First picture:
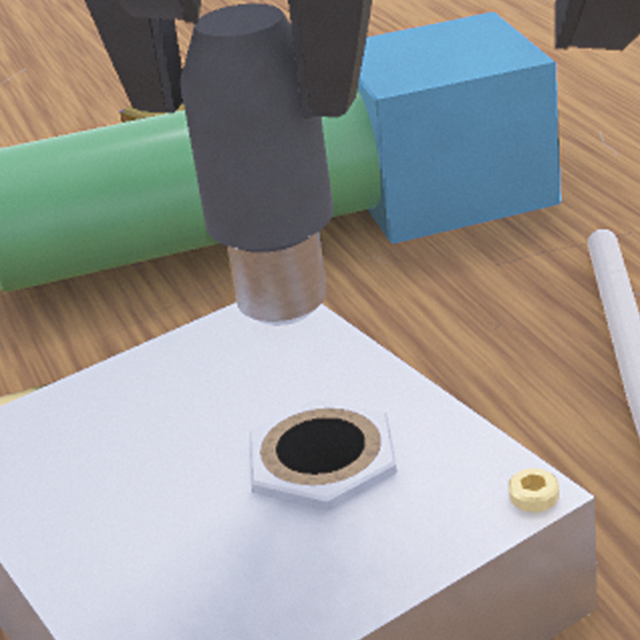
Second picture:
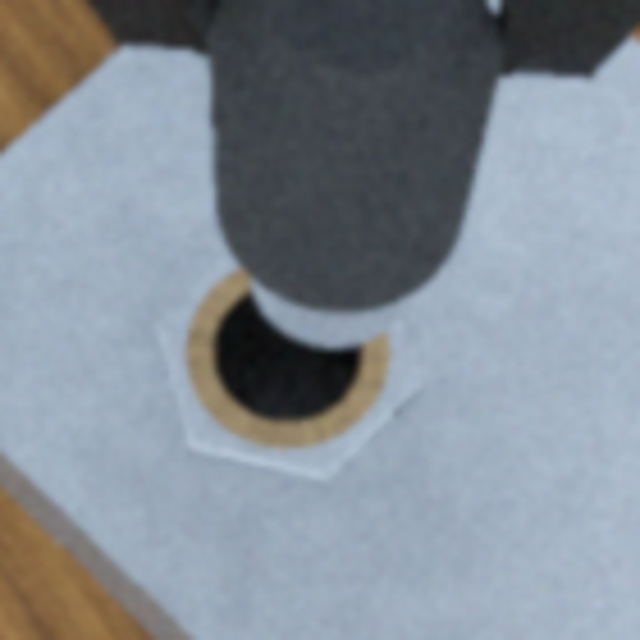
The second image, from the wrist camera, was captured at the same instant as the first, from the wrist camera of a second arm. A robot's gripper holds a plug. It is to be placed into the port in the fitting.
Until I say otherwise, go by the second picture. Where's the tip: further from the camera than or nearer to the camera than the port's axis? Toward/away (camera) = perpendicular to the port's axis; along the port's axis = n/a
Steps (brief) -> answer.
The second picture: tip at (332, 277), port at (287, 350)
The first picture: tip at (283, 307), port at (320, 445)
Let g be the gap along the axis, d the offset away from the second picture's camera, and s the offset to the right in the second picture
s ≈ 3.2 mm
In the second picture it looks 5.4 mm out along the axis: 0.34 g + 0.94 d - 0.03 s = 5.4
In the first picture it looks 18.5 mm out along the axis: 0.79 g - 0.58 d + 0.2 s = 18.5
Solving: g = 21.3 mm, d = -1.8 mm
Final answer: Nearer
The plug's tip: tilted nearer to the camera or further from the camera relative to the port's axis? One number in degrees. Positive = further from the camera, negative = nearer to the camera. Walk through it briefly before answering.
Tip at (332, 277)
30 mm back along its center line: (352, 81)
If it were straight, that would be at (345, 83)
The difference has a component of 1.4 px further from the camera
At about 15.16 px/mm, that's 1.4 / 15.16 = 0.1 mm
Its back end leans asin(0.1 / 30) = 0° that way
Final answer: 0
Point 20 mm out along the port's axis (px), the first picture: (304, 323)
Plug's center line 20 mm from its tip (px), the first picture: (263, 175)
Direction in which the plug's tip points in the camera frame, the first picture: [0.11, 0.89, 0.44]
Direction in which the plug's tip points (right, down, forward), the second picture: [-0.03, 0.40, 0.91]
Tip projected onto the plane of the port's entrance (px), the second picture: (326, 374)
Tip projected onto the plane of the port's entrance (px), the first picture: (301, 435)
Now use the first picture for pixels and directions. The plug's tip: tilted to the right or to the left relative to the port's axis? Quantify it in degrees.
Right, 1°
